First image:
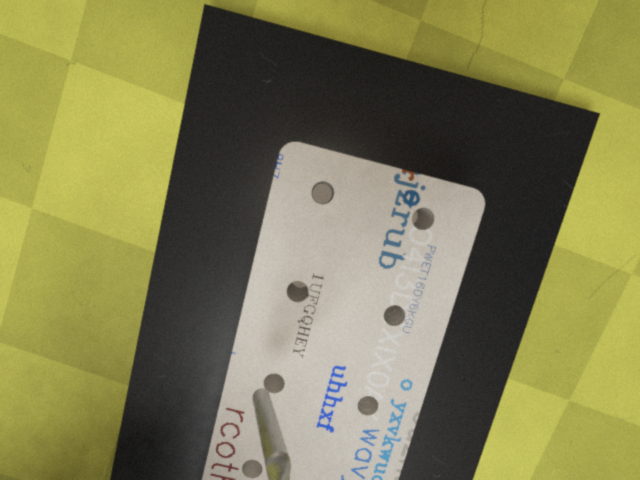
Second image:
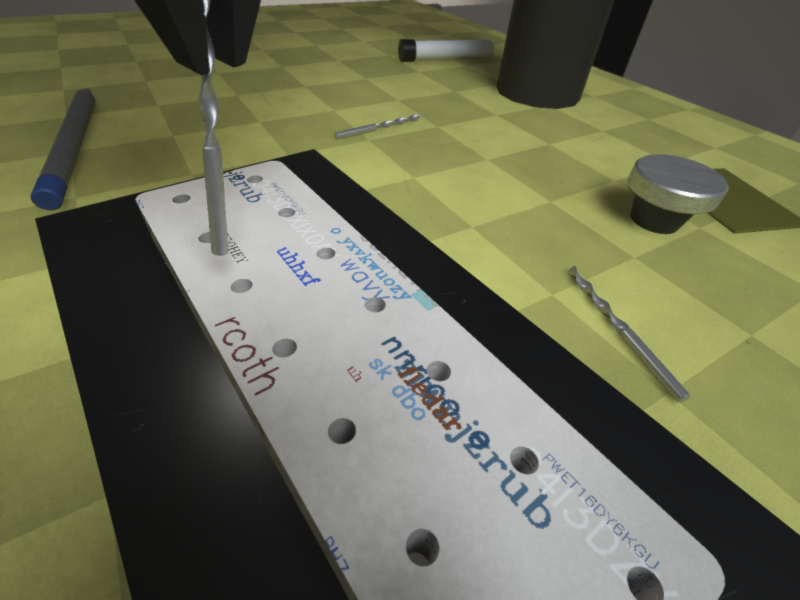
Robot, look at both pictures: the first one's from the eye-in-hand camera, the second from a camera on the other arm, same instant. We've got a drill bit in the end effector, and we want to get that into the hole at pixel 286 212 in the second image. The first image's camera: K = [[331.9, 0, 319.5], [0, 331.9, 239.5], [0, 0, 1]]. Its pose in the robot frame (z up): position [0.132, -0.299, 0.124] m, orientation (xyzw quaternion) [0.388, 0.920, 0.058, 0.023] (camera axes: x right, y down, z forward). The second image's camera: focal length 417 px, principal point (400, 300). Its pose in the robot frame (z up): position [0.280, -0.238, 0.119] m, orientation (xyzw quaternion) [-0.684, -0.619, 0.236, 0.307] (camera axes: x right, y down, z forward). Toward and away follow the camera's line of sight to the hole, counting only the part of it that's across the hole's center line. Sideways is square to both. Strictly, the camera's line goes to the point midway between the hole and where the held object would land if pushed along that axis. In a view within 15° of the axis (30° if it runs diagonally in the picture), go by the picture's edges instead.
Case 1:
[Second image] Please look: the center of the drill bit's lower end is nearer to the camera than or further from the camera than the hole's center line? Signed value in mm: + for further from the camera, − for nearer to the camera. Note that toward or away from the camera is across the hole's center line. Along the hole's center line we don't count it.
-34.7

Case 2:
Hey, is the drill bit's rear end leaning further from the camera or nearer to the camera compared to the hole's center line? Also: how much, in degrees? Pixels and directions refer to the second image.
Further, 16 deg

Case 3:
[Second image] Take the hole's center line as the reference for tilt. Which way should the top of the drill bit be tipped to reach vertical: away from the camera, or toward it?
toward

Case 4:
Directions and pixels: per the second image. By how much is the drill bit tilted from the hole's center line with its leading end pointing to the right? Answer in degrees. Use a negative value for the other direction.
-10

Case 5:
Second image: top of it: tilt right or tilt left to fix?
left

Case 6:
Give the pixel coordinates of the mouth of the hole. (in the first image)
(394, 315)

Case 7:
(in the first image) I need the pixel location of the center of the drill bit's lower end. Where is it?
(260, 396)

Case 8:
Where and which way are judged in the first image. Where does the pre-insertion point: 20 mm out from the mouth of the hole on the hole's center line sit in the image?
(413, 345)

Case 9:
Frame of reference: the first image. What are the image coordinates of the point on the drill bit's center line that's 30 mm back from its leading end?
(279, 468)

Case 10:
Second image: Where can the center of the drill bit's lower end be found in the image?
(220, 253)

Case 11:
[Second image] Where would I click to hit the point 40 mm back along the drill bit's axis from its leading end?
(208, 100)

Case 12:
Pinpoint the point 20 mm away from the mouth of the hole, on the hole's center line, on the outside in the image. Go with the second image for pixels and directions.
(279, 162)

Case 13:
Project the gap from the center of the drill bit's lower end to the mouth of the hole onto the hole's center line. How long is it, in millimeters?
11.8 mm

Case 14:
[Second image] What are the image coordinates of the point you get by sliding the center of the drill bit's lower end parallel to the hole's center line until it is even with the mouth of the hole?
(229, 283)

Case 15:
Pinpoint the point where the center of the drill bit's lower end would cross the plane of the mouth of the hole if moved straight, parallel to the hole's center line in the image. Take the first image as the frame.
(267, 372)
